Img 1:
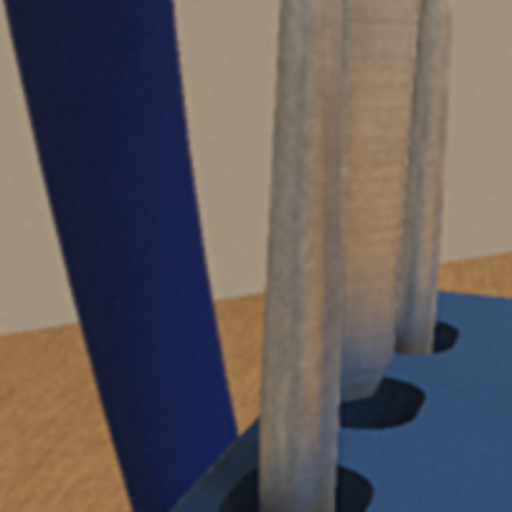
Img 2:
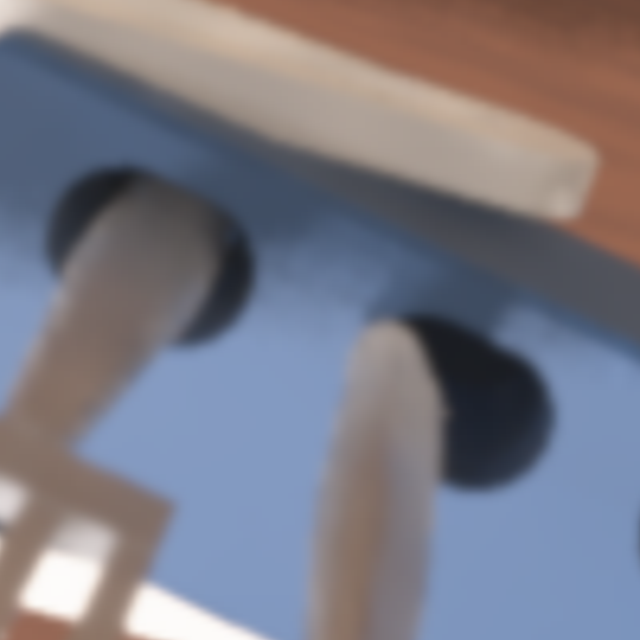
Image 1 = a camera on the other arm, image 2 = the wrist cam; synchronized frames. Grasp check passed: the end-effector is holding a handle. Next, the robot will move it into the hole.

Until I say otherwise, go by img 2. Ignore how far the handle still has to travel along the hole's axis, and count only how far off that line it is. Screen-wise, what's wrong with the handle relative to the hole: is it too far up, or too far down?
It's too far up on the screen.
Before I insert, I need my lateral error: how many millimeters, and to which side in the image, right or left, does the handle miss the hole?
4.0 mm, left
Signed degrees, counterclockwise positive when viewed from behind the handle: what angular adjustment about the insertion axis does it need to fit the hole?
+41
